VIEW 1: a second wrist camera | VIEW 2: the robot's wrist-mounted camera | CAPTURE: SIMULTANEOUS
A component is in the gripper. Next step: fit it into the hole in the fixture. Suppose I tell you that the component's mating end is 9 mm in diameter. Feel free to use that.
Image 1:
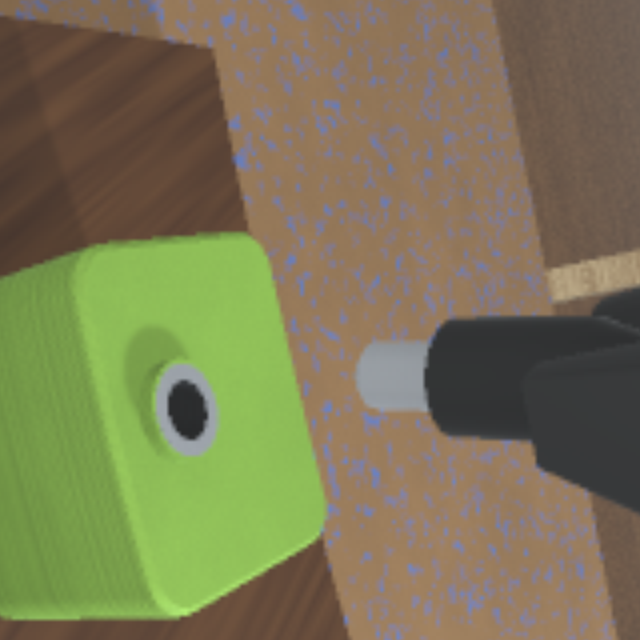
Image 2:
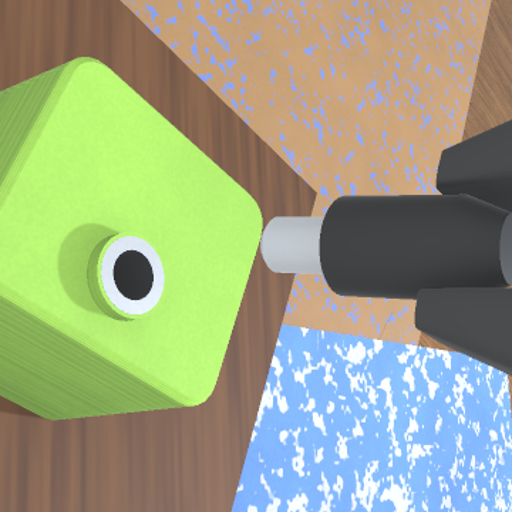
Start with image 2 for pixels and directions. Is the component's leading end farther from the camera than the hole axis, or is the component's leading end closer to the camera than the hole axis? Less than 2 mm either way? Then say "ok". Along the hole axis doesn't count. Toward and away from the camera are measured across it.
ok
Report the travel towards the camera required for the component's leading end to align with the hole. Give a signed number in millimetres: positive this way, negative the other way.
0
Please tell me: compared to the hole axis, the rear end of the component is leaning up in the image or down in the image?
down
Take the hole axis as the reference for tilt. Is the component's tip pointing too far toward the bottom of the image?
No
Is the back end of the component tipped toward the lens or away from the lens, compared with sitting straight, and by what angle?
Away from the lens, 3°
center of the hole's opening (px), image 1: (187, 410)
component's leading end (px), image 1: (368, 375)
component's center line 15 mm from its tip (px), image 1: (463, 377)
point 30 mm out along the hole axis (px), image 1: (350, 379)
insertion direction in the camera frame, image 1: [-0.91, 0.19, 0.37]
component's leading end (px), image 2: (271, 244)
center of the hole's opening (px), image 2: (133, 275)
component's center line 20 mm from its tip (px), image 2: (380, 246)
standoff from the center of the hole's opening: 33 mm
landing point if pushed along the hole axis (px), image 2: (133, 275)
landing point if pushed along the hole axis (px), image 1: (187, 409)
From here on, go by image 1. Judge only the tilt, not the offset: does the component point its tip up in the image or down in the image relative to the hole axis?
up
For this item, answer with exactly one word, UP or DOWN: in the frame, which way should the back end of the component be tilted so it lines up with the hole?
UP
